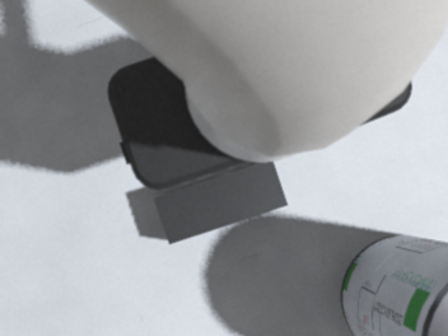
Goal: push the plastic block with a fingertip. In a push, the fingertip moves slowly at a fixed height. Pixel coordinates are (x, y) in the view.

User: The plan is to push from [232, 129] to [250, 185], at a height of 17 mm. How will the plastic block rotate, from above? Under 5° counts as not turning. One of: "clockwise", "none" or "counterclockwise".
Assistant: clockwise
